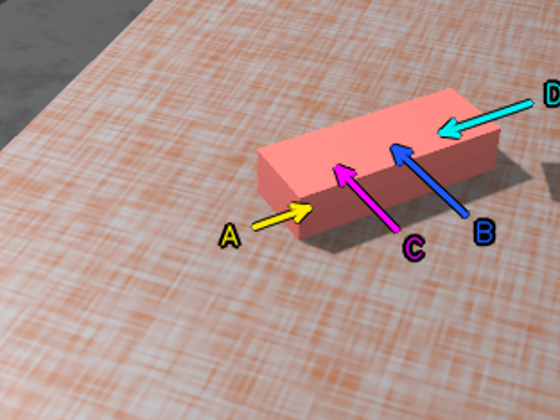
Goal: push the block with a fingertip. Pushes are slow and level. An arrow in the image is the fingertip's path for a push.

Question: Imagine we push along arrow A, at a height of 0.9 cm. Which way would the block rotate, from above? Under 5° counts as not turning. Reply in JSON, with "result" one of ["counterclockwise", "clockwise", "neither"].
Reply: {"result": "neither"}
